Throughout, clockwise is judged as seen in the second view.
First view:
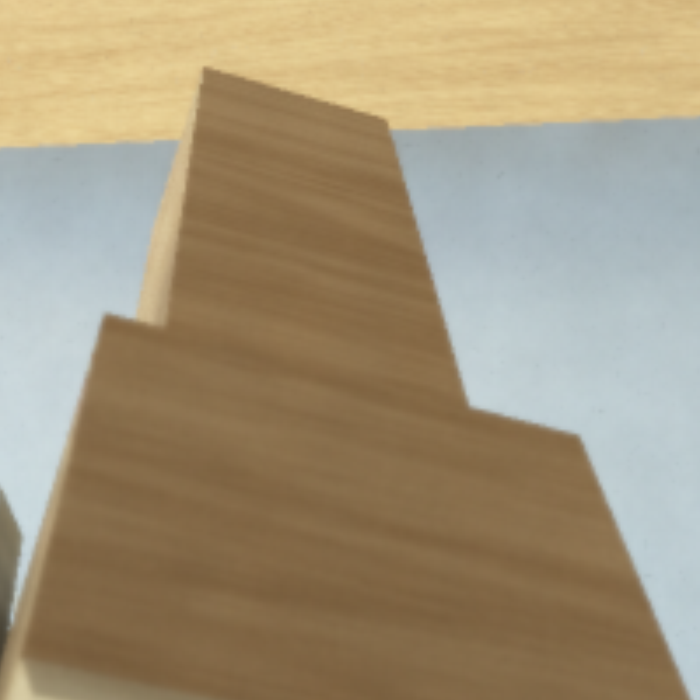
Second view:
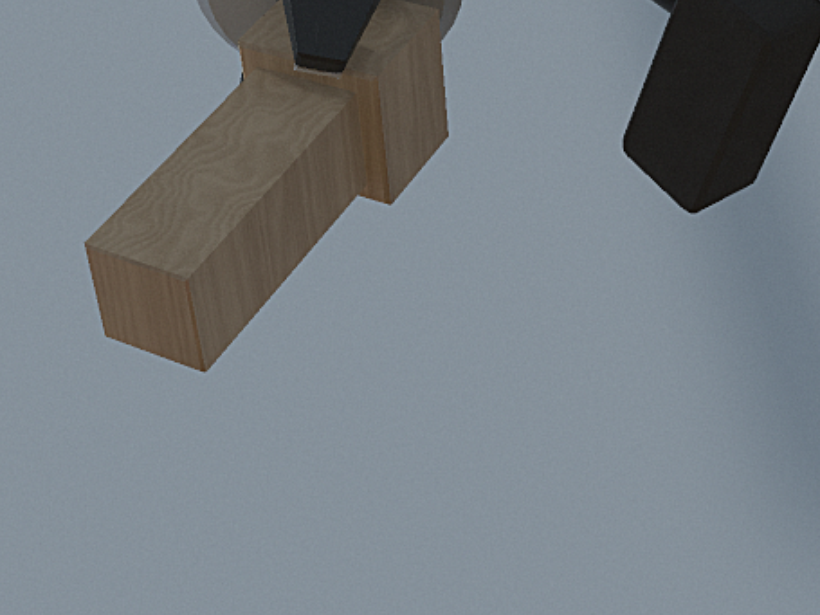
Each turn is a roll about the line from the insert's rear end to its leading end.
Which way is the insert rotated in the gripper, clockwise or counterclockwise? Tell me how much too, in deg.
counterclockwise, 17°
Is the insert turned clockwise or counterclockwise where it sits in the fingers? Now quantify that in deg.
counterclockwise, 17°
